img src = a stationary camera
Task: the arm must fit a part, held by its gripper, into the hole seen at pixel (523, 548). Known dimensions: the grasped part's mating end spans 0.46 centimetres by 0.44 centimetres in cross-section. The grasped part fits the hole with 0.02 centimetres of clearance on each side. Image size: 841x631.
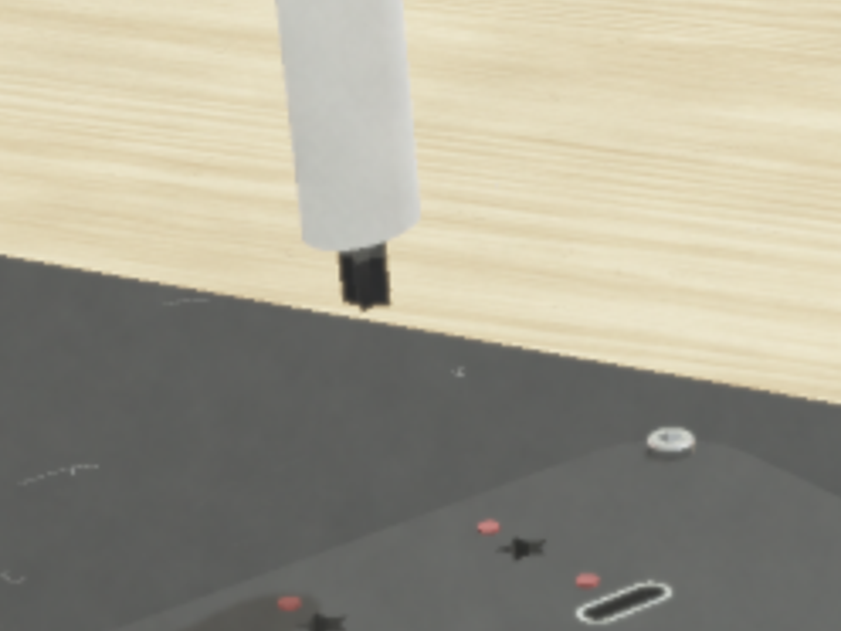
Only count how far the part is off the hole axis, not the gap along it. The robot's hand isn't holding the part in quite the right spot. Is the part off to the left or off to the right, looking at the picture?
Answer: It's off to the left.

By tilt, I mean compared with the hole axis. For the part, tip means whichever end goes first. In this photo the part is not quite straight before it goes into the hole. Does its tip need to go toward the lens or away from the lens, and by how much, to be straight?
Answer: Toward the lens, 4°

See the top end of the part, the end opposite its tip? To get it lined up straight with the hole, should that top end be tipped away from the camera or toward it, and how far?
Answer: Away from the camera, 4 degrees.
